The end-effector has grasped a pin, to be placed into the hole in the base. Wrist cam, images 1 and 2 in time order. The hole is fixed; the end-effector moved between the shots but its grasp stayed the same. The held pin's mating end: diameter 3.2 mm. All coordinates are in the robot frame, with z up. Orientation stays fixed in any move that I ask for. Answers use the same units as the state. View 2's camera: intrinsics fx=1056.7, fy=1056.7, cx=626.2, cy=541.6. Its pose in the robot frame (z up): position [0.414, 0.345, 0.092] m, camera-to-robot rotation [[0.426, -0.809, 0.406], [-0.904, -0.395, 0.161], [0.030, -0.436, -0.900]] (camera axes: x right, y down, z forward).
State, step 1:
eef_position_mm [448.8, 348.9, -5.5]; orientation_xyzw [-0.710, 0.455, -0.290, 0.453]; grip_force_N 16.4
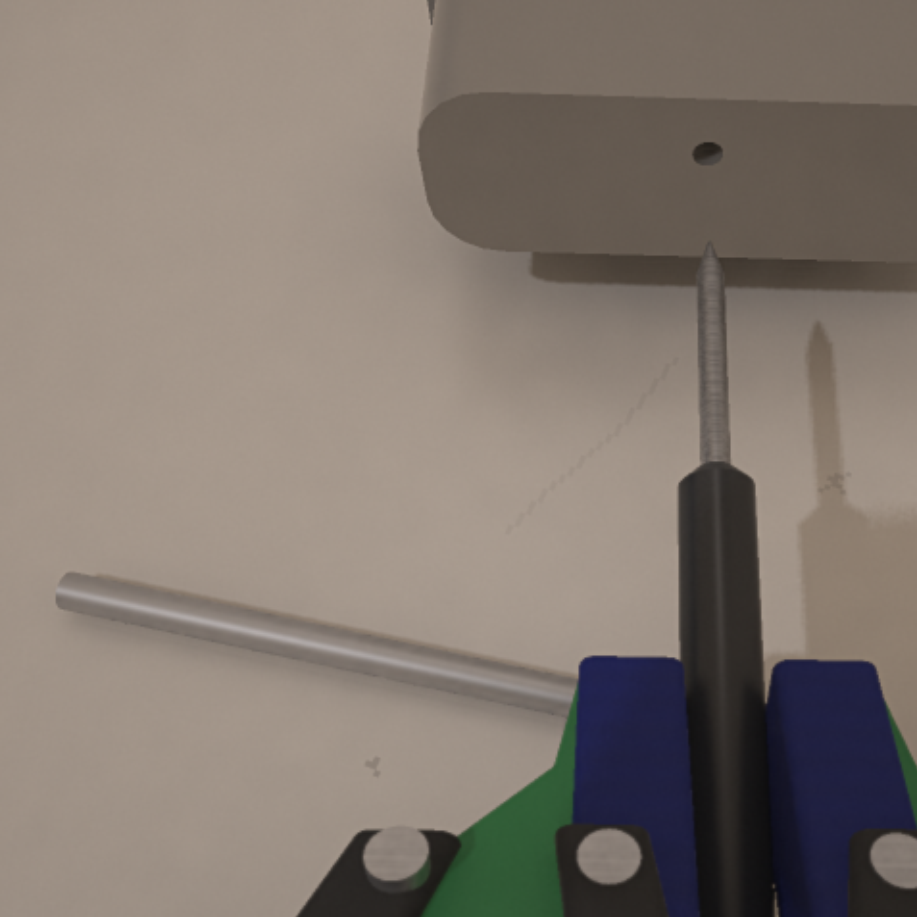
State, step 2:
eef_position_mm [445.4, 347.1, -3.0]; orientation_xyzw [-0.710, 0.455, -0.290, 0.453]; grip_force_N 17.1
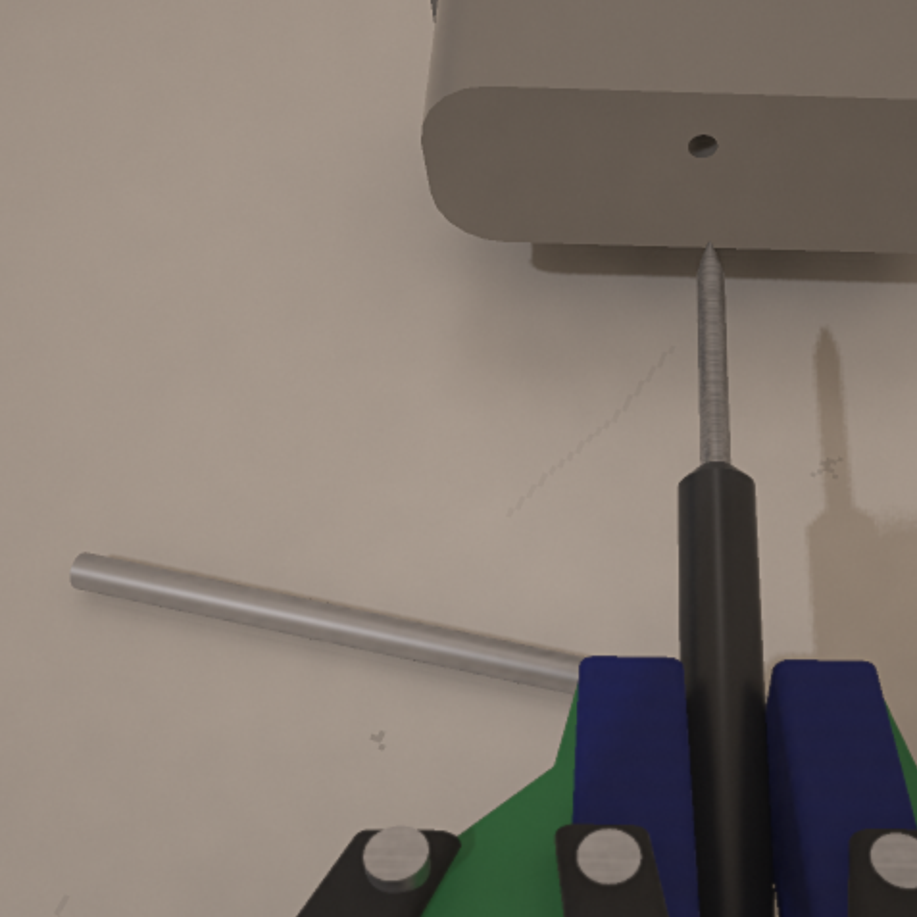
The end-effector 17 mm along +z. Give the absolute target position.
[445.4, 347.1, 14.0]
